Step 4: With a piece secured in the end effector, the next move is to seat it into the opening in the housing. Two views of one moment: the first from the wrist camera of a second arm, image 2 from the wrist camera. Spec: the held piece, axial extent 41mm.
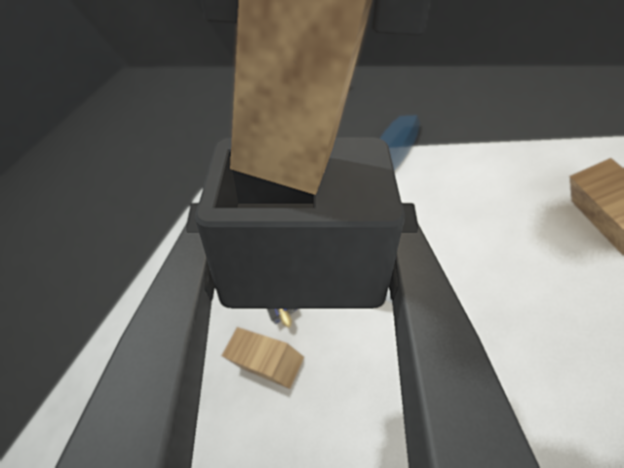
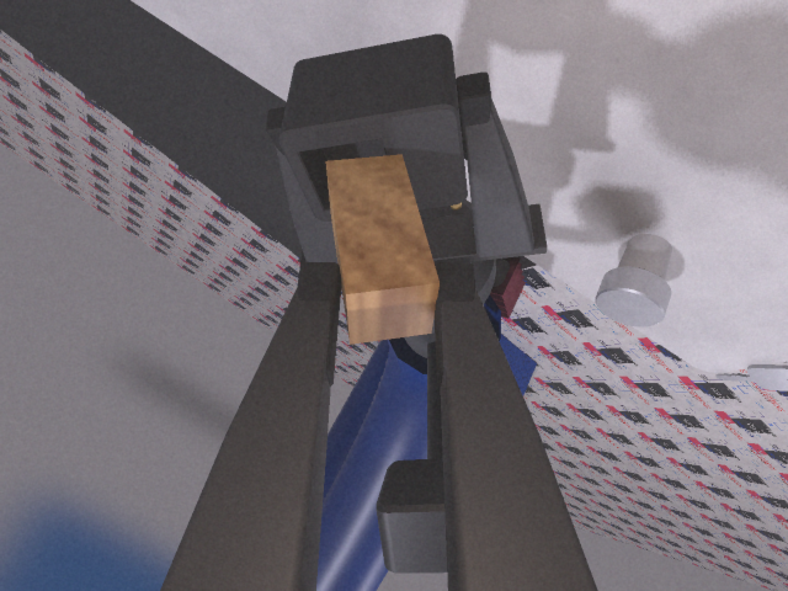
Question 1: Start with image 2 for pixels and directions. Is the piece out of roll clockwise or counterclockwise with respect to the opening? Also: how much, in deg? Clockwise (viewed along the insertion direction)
13 degrees clockwise
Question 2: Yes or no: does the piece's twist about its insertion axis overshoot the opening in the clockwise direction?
Yes
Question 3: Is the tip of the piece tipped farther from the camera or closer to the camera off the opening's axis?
farther
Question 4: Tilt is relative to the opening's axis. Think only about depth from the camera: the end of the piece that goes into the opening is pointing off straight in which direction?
Away from the camera
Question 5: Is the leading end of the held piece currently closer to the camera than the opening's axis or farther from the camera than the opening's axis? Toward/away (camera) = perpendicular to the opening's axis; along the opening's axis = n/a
closer
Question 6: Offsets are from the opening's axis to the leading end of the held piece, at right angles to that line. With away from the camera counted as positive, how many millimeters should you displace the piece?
1.8 mm
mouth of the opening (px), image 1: x=267, y=176
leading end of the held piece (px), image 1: x=285, y=157
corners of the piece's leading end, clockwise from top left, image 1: x=258, y=126, x=332, y=148, x=315, y=194, x=230, y=168
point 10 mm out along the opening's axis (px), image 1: x=264, y=139
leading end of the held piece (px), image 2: x=364, y=187
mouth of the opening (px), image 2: x=350, y=178
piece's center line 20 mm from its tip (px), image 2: x=376, y=243
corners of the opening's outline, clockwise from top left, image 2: x=298, y=153, x=381, y=139, x=397, y=201, x=324, y=211
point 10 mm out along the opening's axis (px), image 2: x=348, y=205
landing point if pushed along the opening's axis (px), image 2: x=365, y=174
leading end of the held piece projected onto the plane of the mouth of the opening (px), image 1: x=286, y=174
